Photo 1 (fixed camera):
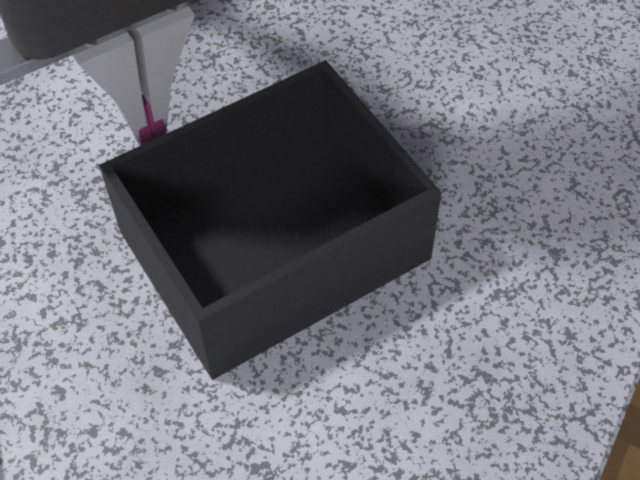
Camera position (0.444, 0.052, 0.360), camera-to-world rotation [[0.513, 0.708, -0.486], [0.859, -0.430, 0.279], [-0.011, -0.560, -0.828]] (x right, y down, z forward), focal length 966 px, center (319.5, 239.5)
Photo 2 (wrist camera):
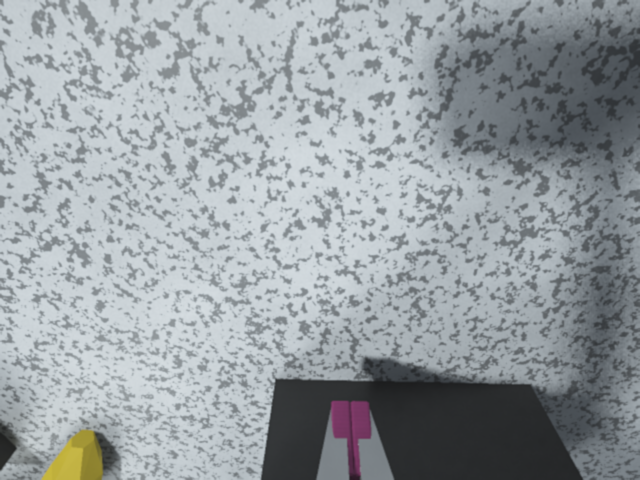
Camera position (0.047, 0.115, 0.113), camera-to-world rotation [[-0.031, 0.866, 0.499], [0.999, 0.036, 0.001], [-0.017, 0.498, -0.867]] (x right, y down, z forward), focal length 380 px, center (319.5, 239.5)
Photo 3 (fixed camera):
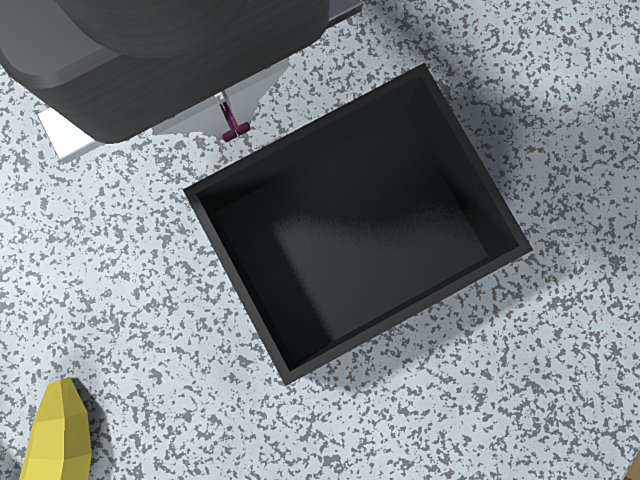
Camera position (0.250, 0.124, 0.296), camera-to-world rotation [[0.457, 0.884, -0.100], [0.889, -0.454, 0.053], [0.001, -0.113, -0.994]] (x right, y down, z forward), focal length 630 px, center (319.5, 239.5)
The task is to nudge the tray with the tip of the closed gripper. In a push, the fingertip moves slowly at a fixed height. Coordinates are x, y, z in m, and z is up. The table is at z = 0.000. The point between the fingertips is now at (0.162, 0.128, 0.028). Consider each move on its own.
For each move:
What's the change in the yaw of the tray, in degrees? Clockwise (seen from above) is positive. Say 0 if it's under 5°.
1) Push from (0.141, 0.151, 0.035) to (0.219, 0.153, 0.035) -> 0
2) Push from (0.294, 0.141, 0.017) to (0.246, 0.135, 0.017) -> 8
